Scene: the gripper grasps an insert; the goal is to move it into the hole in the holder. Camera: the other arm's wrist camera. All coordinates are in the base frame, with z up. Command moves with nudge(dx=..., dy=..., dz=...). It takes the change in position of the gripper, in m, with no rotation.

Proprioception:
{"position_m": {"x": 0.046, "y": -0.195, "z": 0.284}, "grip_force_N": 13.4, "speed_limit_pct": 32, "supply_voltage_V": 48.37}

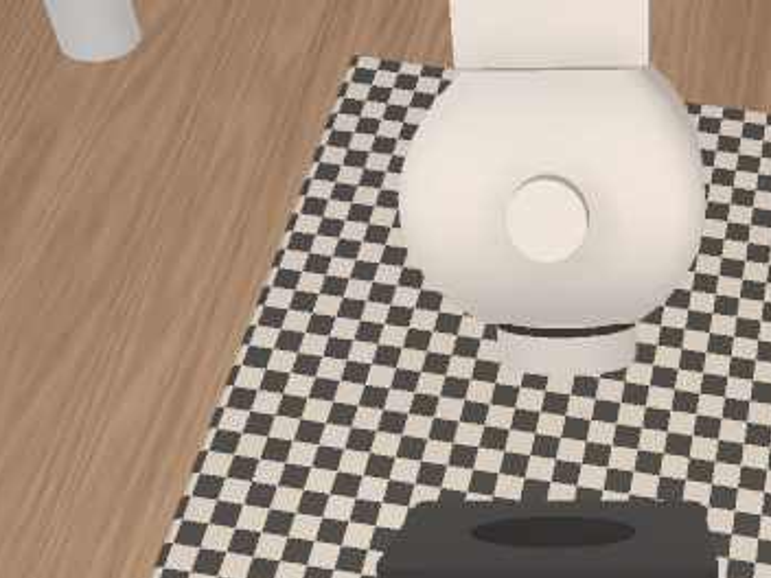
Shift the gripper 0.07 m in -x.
nudge(dx=-0.070, dy=0.000, dz=0.000)
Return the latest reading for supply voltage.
48.37 V
